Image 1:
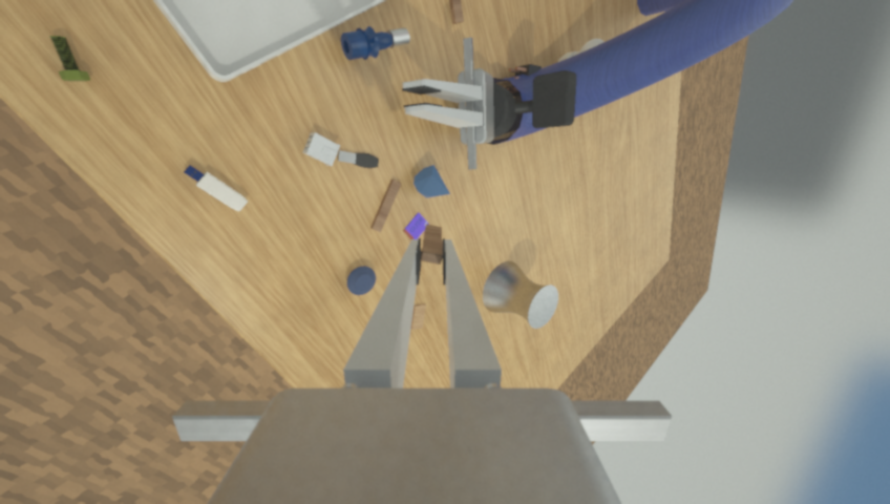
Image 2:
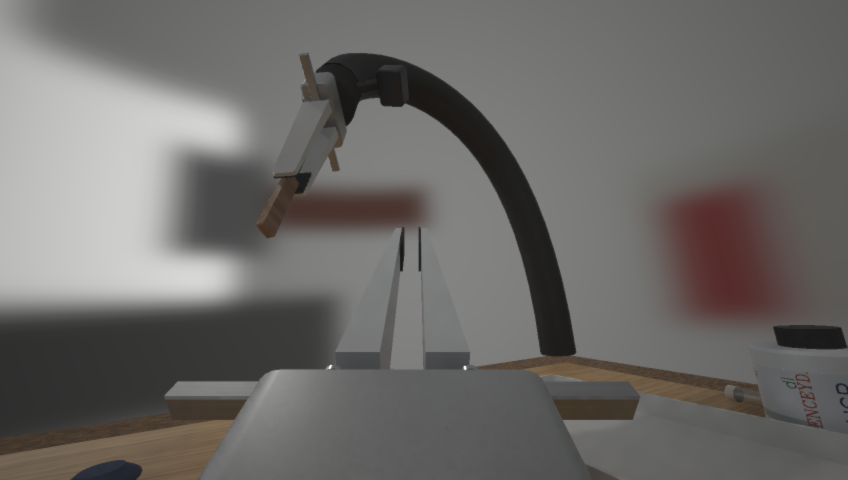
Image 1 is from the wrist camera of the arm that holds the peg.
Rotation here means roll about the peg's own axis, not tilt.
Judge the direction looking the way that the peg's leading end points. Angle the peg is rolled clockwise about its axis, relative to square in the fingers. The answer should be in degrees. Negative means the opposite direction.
12

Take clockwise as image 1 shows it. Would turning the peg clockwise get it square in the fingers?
no

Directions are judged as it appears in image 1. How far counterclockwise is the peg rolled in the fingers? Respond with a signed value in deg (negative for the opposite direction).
-12
